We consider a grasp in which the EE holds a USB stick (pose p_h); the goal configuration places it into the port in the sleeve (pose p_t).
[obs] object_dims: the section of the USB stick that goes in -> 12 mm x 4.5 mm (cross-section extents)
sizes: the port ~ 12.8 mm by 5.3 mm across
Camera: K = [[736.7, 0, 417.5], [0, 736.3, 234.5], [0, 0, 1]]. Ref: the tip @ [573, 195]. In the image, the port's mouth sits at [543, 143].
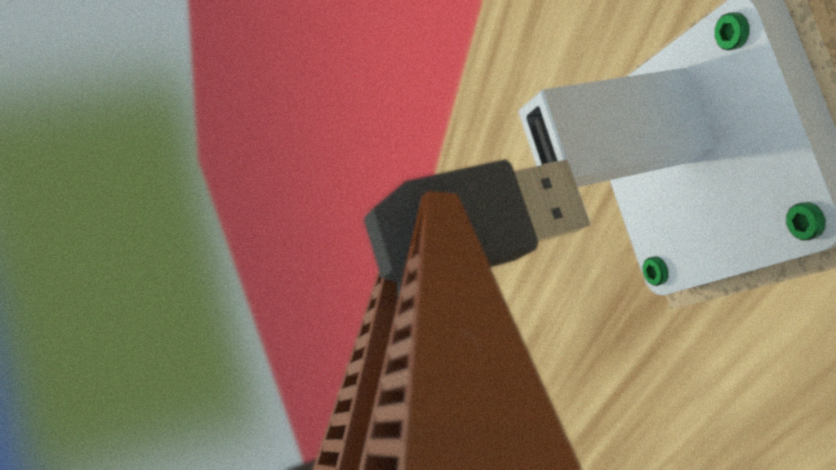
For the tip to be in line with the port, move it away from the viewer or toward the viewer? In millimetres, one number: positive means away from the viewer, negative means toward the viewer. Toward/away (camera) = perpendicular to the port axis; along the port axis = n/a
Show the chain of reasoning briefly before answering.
Tip at [573, 195], port at [543, 143]
Gap along the axis ≈ 0.3 mm
Pushed straight in, it lands at [574, 195]
Its miss has a component of 21.2 px toward the viewer
Scale that way ≈ 3.29 px/mm
Offset = 21.2 / 3.29 = 6.4 mm
So: 6.4
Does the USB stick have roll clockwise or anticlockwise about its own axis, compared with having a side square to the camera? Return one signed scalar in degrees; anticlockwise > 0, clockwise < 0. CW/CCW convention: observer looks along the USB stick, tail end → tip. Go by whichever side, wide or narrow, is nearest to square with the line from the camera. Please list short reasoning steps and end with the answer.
Across its tip, its midline runs from [561, 162] to [585, 228]
Square to the camera, that would run from [564, 161] to [581, 229]
So it's rolled about 10° anticlockwise
So: 10
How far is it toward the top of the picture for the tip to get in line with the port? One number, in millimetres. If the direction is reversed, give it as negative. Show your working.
Tip at [573, 195], port at [543, 143]
Gap along the axis ≈ 0.3 mm
Pushed straight in, it lands at [574, 195]
Its miss has a component of 57.2 px toward the bottom of the picture
Scale that way ≈ 5.73 px/mm
Offset = 57.2 / 5.73 = 10.0 mm
So: 10.0
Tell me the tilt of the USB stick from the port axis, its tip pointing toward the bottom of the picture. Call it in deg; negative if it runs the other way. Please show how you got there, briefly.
Tip at [573, 195]
30 mm back along its center line: [414, 234]
If it were straight, that would be at [414, 230]
The difference has a component of 3.7 px toward the bottom of the picture
At about 6.42 px/mm, that's 3.7 / 6.42 = 0.6 mm
Its tail end leans asin(0.6 / 30) = 1° that way, so its tip points toward the top of the picture
So: -1
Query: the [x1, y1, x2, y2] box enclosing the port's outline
[525, 104, 561, 181]
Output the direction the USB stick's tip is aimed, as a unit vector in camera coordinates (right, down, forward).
[0.90, -0.22, 0.36]
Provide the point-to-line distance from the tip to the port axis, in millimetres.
11.9 mm
